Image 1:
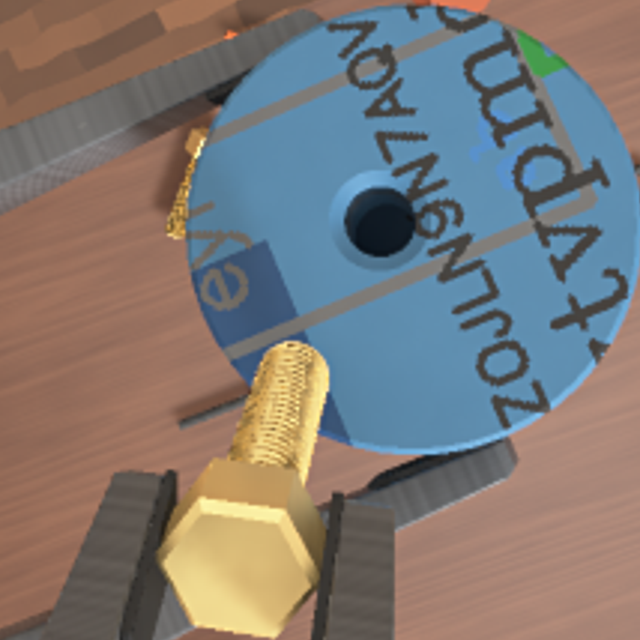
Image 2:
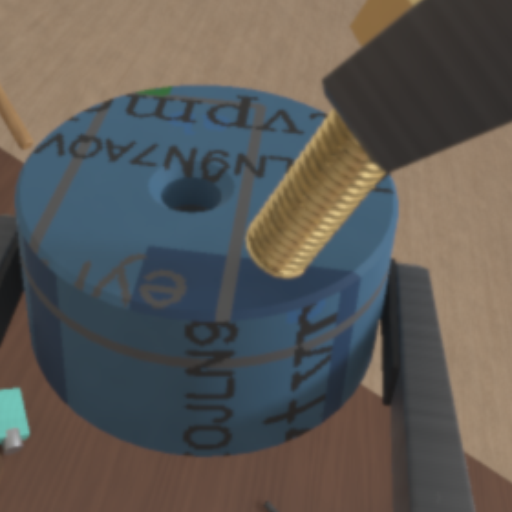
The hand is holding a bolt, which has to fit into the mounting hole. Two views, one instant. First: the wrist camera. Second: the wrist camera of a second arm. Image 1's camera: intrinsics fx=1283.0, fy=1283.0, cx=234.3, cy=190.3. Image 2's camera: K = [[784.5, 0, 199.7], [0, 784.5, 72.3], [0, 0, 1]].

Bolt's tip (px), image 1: (294, 372)
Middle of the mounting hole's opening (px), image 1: (379, 220)
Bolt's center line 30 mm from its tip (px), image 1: (252, 518)
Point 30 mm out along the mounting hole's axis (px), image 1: (364, 189)
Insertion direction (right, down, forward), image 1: [0.16, 0.12, 0.98]
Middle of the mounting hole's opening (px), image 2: (191, 185)
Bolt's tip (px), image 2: (275, 248)
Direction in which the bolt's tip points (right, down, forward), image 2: [-0.35, 0.68, 0.64]
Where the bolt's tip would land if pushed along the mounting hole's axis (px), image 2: (273, 275)
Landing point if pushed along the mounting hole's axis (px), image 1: (298, 371)
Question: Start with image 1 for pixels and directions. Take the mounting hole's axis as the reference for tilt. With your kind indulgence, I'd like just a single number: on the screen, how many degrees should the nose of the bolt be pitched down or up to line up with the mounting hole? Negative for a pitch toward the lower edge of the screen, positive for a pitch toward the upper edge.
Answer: -24.2°
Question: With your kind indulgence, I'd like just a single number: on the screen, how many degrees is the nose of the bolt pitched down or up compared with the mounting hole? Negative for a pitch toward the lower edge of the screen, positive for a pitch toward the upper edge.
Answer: +24.2°
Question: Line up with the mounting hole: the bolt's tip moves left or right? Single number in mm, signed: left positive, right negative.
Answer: -9.5
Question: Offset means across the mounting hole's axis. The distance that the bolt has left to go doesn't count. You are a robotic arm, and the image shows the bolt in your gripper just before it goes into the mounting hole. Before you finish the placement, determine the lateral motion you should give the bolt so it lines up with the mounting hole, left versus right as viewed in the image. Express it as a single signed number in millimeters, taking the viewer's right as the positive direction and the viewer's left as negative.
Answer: +9.5 mm
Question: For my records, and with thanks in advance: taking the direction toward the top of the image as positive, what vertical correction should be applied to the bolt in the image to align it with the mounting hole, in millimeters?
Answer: +17.3 mm
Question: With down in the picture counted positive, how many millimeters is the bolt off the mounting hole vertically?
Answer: 17.3 mm
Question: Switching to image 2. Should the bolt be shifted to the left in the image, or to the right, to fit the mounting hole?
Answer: It should be shifted to the left.
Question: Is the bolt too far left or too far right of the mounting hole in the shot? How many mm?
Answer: Right, 10.8 mm
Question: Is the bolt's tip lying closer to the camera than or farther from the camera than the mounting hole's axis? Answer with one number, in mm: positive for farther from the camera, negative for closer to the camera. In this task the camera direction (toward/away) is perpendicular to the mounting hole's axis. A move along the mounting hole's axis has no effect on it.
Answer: -16.5
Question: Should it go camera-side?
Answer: No.
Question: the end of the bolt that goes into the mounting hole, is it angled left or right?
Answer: left
